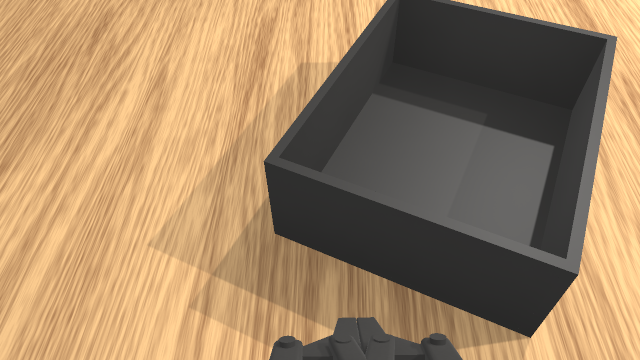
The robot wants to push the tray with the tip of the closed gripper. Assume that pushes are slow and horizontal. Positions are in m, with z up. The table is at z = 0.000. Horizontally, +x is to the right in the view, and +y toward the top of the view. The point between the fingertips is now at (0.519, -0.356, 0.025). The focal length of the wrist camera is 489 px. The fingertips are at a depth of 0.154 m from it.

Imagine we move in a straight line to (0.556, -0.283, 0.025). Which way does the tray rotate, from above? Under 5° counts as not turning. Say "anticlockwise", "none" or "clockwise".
none
